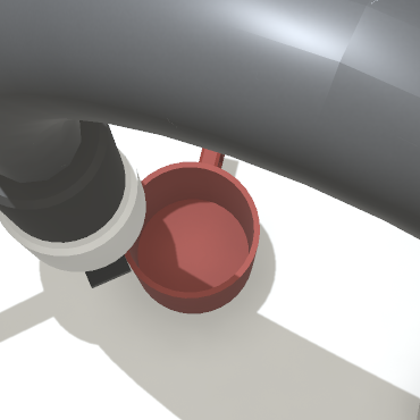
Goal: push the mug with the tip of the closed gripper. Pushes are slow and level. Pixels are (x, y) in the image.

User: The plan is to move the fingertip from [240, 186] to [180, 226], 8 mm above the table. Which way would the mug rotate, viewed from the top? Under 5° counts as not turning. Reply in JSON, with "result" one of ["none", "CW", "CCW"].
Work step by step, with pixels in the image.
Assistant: In the image, it goes mostly left.
The center of mass is at [194, 236]. Projected to the push's height, it's at [195, 243].
The push's line passes above the center of mass.
Pushing left, above the center of mass, turns it counterclockwise.
Answer: {"result": "CCW"}
